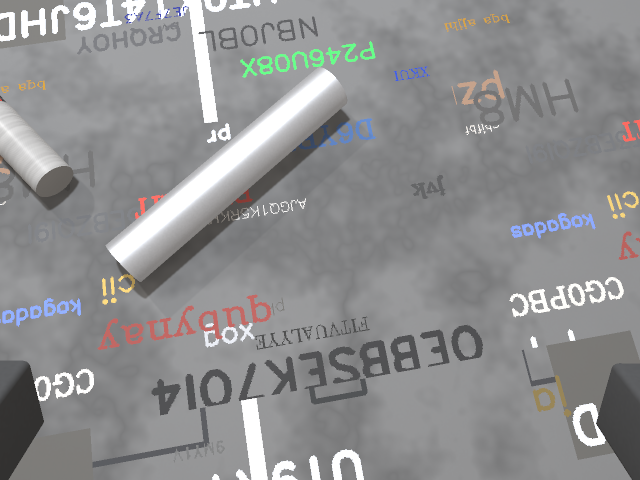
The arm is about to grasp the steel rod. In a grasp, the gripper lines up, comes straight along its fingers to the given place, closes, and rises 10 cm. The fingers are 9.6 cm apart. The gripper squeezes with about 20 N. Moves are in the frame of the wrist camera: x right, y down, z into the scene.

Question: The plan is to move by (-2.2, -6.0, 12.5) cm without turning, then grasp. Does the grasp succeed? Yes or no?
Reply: No
